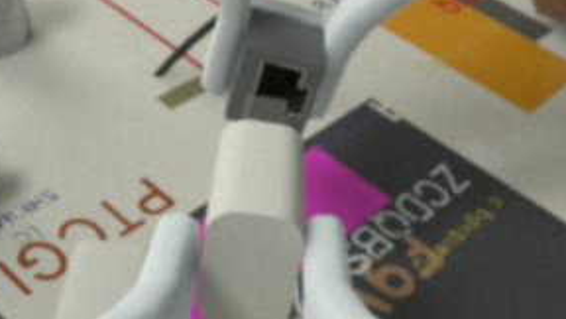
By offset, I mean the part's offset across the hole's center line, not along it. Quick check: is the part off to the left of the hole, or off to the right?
It's off to the left.

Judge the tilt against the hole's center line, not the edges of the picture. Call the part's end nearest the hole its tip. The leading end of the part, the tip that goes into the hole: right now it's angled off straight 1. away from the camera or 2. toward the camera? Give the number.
1

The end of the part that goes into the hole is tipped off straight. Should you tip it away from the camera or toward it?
toward

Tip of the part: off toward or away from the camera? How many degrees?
Away, 6.6°

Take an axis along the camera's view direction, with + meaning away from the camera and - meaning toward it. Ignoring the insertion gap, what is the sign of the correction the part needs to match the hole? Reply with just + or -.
+

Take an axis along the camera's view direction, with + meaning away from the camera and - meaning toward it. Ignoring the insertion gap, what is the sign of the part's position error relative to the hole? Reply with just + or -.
-

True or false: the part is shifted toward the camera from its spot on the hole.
True

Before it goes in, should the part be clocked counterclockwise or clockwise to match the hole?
clockwise

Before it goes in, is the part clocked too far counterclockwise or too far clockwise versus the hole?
counterclockwise

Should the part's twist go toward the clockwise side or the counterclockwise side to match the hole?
clockwise
